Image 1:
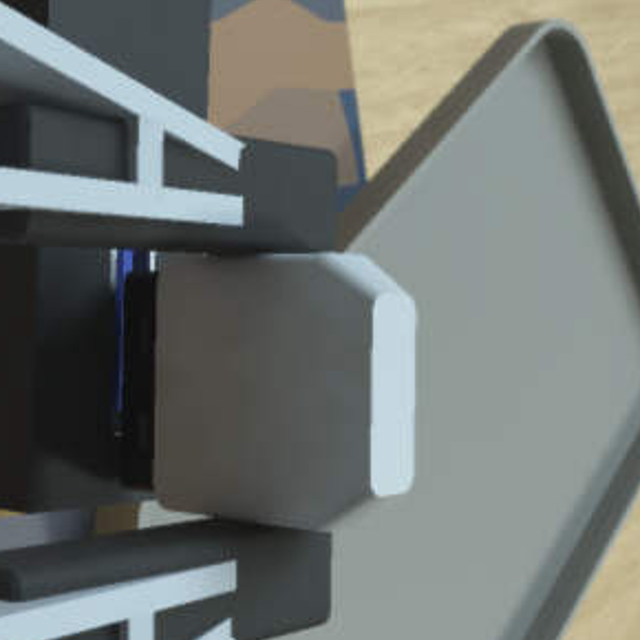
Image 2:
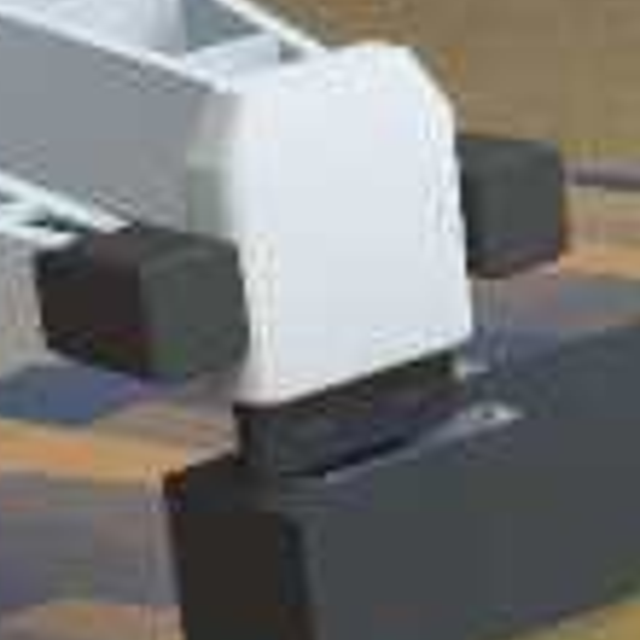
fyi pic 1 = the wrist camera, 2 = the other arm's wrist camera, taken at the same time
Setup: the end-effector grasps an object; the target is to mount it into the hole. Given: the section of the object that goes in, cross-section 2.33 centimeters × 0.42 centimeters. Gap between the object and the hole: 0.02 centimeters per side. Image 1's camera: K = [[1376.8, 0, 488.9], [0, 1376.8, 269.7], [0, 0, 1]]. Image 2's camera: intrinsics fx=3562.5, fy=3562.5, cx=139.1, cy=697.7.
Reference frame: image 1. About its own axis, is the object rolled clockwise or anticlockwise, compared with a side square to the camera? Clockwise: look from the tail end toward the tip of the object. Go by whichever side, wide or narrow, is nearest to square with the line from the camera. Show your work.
Across its tip, its midline runs from [133, 488] to [137, 270]
Square to the camera, that would run from [126, 488] to [144, 271]
So it's rolled about 5° anticlockwise
=> anticlockwise
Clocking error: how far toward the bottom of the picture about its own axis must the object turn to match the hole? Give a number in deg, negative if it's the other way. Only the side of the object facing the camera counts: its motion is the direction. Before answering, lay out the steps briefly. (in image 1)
Across its tip, its midline runs from [133, 488] to [137, 270]
Matched to the hole, that would run from [131, 488] to [139, 270]
So it's rolled about 1° toward the bottom of the picture
=> -1
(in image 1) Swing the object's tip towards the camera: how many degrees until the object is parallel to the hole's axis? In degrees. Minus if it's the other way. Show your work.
Tip at [135, 379]
30 mm back along its center line: [349, 391]
If it were straight, that would be at [349, 391]
The difference has a component of 0.0 px nearer to the camera
At about 6.88 px/mm, that's 0.0 / 6.88 = 0.0 mm
Its tail end leans asin(0.0 / 30) = 0° that way
=> 0
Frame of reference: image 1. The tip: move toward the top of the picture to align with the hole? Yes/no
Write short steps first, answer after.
Tip at [135, 379], hole at [130, 324]
Gap along the axis ≈ 1.2 mm
Pushed straight in, it lands at [128, 378]
Its miss has a component of 54.3 px toward the bottom of the picture
Scale that way ≈ 9.29 px/mm
Offset = 54.3 / 9.29 = 5.8 mm
=> yes
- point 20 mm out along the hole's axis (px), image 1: [265, 327]
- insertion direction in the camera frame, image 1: [-0.82, 0.01, 0.57]
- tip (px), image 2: [351, 447]
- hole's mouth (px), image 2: [403, 443]
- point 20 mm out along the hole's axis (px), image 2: [381, 234]
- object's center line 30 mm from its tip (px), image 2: [315, 126]
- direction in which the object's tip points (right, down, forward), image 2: [0.13, 0.93, 0.36]
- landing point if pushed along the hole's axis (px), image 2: [353, 460]
